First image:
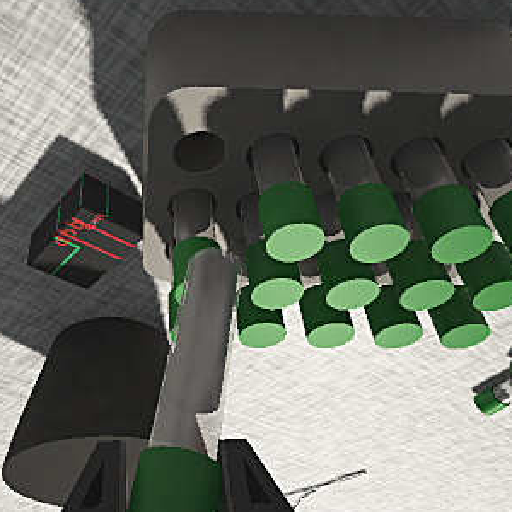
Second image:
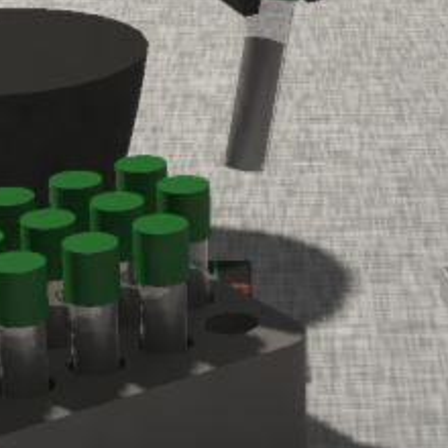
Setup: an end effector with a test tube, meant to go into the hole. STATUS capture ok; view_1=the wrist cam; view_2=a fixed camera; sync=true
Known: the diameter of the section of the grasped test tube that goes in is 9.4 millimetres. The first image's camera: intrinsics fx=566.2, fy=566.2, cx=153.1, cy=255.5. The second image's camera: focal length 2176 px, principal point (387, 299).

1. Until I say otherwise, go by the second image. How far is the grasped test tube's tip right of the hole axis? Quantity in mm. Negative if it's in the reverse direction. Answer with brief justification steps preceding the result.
Leading end at (243, 167), hole at (230, 322)
Gap along the axis ≈ 36.3 mm
Pushed straight in, it lands at (247, 330)
Its miss has a component of 16.4 px right
Scale that way ≈ 4.76 px/mm
Offset = 16.4 / 4.76 = 3.4 mm
Final answer: 3.4

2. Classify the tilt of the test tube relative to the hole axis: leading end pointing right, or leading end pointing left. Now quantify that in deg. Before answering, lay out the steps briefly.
Leading end at (243, 167)
30 mm back along its center line: (267, 22)
If it were straight, that would be at (240, 24)
The difference has a component of 27.9 px right
At about 5.04 px/mm, that's 27.9 / 5.04 = 5.5 mm
Its back end leans asin(5.5 / 30) = 11° that way, so its leading end points left
Final answer: left, 11°

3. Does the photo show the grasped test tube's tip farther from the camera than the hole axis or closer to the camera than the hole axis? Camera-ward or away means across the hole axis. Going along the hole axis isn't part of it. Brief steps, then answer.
The second image: leading end at (243, 167), hole at (230, 322)
The first image: leading end at (215, 264), hole at (199, 153)
Let g be the gap along the axis, d the offset away from the second image's camera, and s the offset to the right in the second image
s ≈ 3.5 mm
In the second image it looks 31.6 mm out along the axis: 0.91 g + 0.4 d = 31.6
In the first image it looks 0.5 mm across the axis (right is positive): -0.72 d - 0.7 s = 0.5
Solving: g = 36.5 mm, d = -4.1 mm
Final answer: closer

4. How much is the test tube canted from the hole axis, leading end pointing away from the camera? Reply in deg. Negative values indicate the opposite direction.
-7
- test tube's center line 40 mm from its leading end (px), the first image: (174, 498)
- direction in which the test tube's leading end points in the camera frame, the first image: [0.20, -0.74, 0.64]
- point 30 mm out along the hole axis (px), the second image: (227, 189)
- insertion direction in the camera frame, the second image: [0.00, 0.92, 0.39]
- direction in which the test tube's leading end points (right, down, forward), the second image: [-0.18, 0.95, 0.26]
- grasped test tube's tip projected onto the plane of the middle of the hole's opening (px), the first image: (199, 134)
